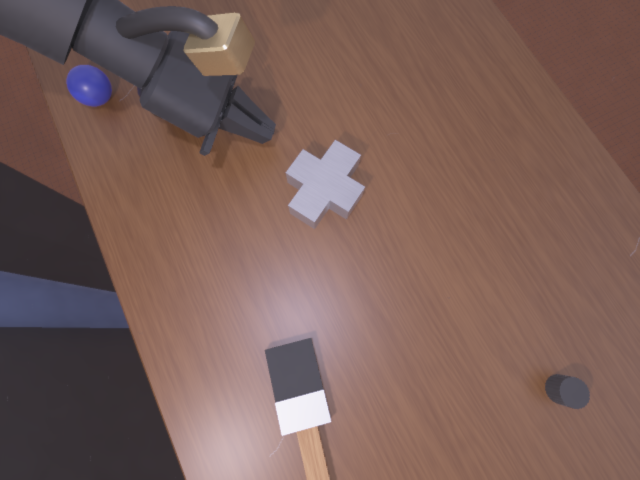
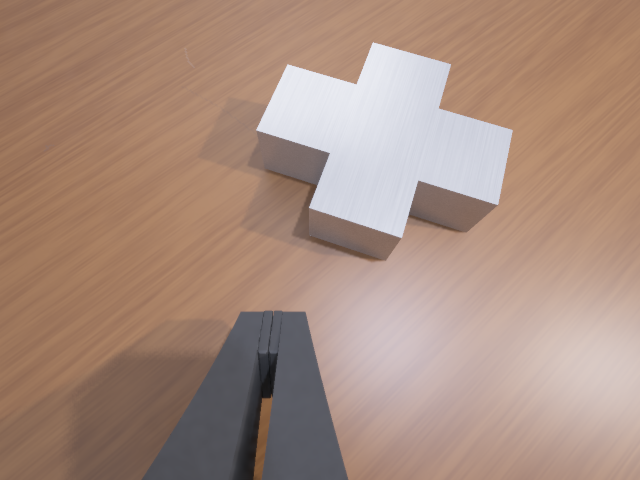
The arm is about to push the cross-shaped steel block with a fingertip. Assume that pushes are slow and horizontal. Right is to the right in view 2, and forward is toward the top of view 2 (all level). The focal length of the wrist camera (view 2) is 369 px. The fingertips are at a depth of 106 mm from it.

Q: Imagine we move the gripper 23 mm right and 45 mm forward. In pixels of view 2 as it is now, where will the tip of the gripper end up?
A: [351, 192]

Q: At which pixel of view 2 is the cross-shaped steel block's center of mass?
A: [379, 150]

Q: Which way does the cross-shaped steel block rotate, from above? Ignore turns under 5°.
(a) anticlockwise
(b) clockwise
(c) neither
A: c

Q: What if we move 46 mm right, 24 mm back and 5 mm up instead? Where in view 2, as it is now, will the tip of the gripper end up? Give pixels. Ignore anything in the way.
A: [449, 426]

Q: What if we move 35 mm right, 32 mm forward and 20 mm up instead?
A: [405, 201]
